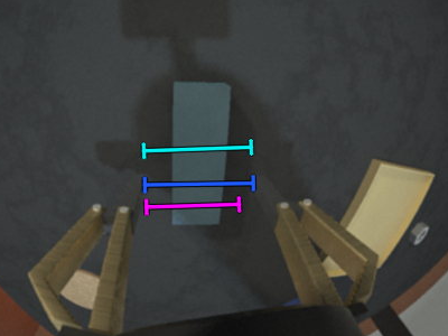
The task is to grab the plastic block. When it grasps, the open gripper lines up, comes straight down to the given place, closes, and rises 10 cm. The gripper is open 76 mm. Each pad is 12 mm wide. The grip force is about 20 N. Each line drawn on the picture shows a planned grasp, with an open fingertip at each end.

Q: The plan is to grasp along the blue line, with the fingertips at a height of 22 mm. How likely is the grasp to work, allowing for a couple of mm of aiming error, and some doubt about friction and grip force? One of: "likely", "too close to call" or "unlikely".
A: unlikely
